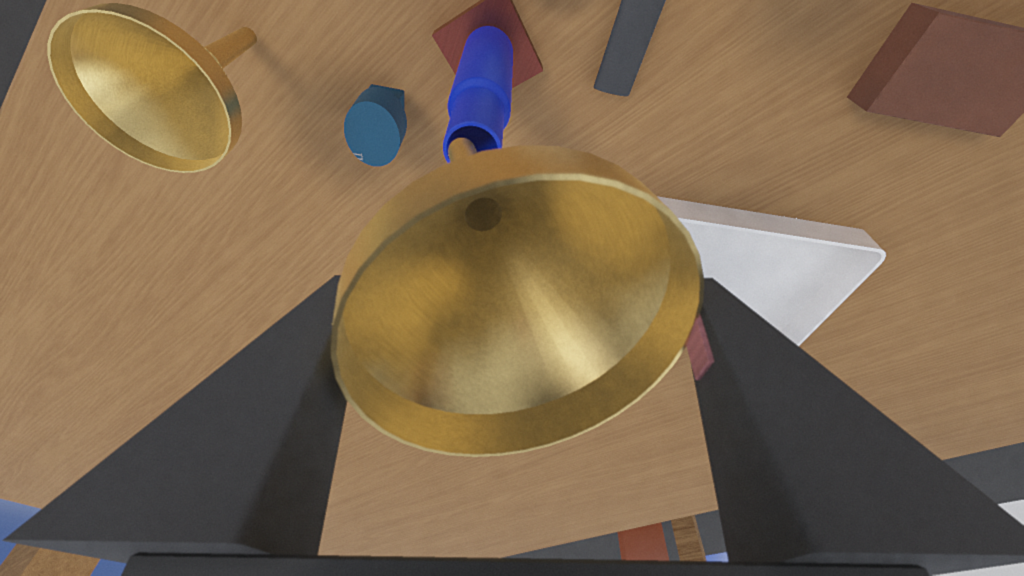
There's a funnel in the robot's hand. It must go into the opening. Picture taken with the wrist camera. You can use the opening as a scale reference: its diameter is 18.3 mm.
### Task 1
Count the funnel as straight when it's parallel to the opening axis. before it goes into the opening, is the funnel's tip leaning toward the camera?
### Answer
no

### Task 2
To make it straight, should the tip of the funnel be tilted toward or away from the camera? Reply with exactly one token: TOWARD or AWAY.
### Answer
TOWARD

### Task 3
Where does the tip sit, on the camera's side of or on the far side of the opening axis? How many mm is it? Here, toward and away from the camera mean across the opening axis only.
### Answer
camera's side, 4 mm

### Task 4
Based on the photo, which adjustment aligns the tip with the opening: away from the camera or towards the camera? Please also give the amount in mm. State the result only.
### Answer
away, 4 mm

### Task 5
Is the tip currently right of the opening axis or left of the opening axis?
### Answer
left

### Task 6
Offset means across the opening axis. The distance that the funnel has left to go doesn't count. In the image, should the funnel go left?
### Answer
No

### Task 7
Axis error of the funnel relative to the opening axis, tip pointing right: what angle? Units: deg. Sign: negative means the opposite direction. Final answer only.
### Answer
-11

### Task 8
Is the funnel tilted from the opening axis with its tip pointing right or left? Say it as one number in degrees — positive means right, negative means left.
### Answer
-11

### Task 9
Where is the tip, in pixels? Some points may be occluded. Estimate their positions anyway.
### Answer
x=461, y=151

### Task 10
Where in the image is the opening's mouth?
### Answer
x=472, y=150

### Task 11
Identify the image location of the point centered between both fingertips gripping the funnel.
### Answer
x=522, y=285

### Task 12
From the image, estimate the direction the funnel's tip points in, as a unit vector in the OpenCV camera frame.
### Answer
[-0.21, -0.60, 0.77]

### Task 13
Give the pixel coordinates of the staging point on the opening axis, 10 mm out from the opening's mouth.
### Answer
x=469, y=164

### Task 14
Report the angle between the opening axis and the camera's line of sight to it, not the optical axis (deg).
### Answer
27°

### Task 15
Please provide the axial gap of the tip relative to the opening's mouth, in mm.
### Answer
10 mm

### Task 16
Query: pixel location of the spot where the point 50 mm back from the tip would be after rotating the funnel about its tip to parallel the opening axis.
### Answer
x=441, y=247

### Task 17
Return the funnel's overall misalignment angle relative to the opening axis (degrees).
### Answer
14°
